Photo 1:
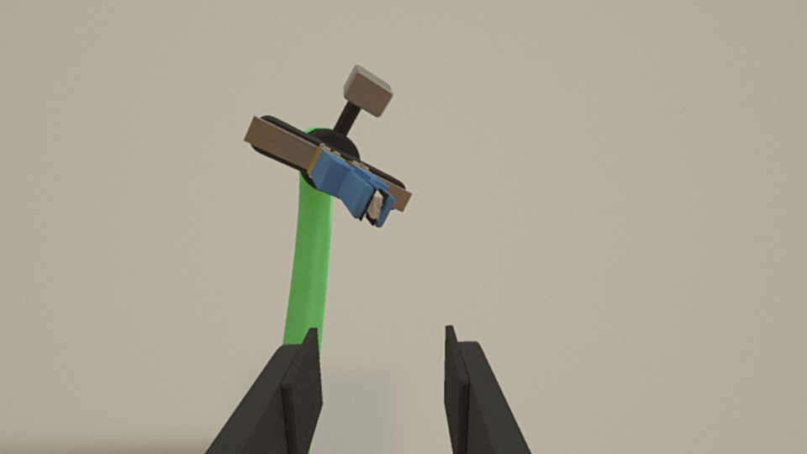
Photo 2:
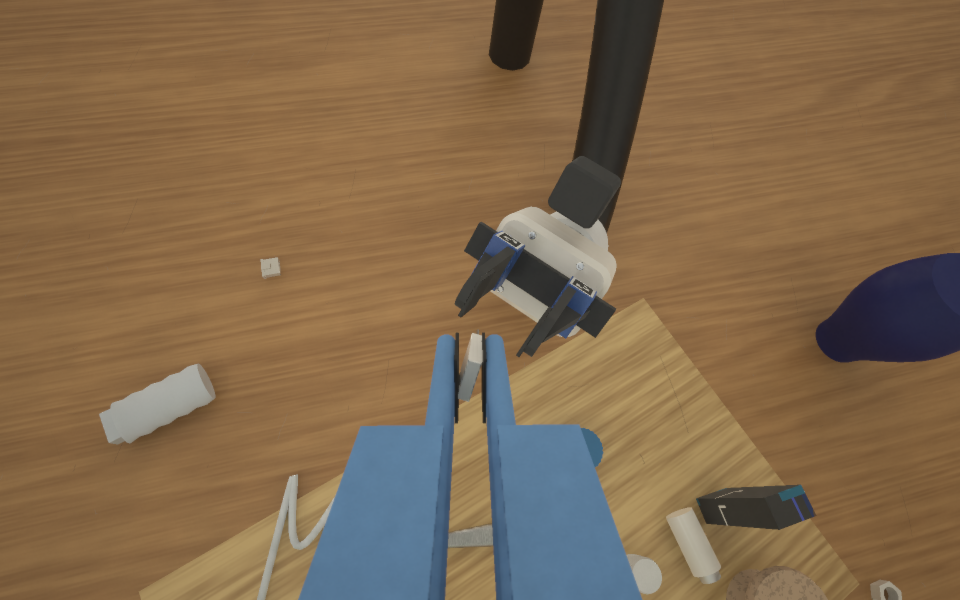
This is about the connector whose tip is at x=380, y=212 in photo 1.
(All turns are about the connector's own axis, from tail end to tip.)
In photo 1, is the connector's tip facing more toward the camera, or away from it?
Toward
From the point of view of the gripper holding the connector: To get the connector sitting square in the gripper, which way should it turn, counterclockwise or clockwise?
Counterclockwise
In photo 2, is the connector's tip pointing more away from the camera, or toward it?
Away
